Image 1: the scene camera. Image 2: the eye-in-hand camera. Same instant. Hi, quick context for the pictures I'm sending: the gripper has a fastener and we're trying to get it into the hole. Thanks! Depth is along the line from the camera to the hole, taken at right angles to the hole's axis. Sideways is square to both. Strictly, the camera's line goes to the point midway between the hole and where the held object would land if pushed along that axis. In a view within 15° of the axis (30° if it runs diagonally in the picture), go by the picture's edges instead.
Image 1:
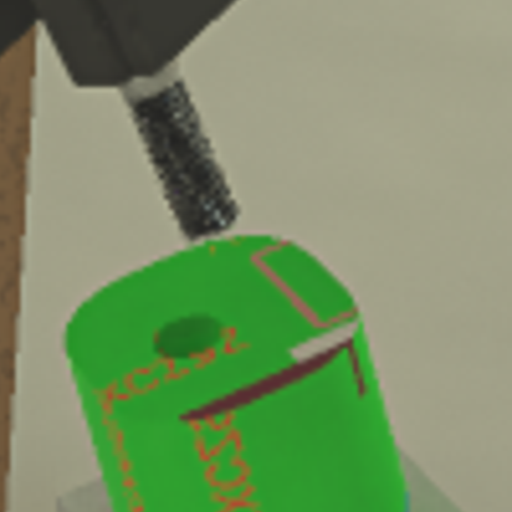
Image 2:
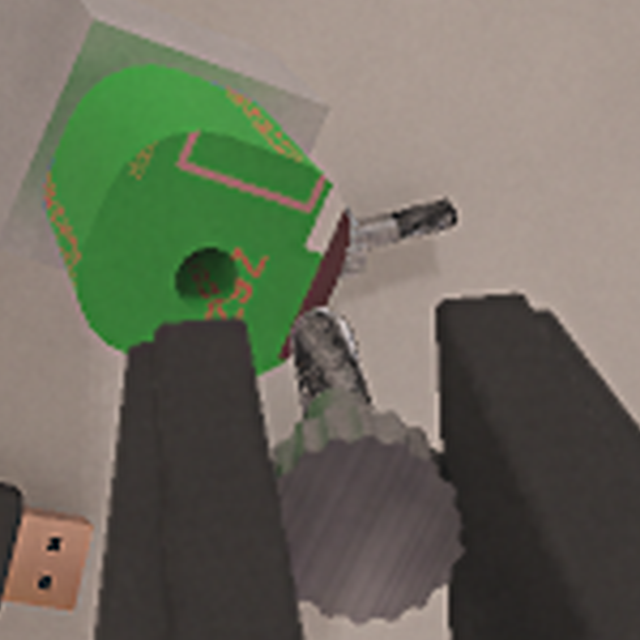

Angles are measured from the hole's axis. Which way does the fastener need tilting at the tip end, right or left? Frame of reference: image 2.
Left

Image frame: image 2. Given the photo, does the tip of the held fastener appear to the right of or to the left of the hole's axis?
right

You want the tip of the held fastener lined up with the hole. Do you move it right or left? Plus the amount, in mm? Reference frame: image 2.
left, 5.4 mm

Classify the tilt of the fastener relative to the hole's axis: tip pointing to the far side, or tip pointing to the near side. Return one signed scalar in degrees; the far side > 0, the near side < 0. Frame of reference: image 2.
11

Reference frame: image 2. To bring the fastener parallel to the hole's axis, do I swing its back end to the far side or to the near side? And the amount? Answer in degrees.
far side, 11 deg
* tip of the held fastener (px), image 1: (212,228)
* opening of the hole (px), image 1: (187,336)
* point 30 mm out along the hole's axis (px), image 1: (93,8)
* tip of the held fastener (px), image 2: (321,337)
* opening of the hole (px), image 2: (206,278)
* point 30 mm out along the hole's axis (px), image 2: (338,507)
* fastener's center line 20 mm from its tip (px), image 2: (355,490)
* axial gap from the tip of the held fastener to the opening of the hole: 11.5 mm
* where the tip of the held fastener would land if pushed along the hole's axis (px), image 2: (273,267)
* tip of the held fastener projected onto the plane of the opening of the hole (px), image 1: (247,353)

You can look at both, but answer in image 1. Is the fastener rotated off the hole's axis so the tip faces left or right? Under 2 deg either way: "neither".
right

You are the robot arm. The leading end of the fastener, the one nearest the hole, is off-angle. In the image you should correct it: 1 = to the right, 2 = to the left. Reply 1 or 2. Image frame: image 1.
2

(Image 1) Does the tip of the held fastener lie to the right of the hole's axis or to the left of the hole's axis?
right

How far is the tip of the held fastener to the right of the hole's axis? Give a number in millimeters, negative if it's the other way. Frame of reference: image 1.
4.1

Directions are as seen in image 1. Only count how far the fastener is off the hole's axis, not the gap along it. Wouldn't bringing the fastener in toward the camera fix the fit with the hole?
No
